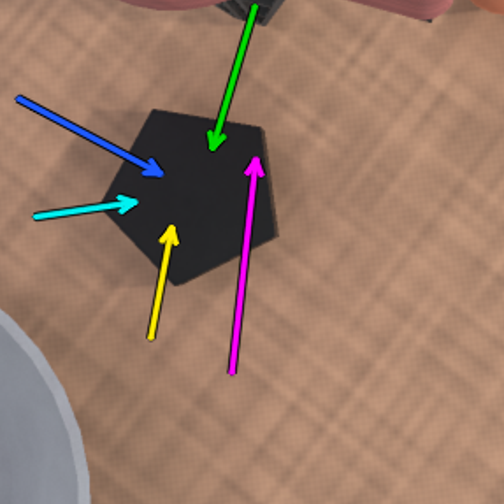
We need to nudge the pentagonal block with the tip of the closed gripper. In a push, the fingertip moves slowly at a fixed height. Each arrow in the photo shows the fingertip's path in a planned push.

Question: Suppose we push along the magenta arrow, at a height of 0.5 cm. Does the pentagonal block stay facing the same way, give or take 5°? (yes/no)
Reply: no
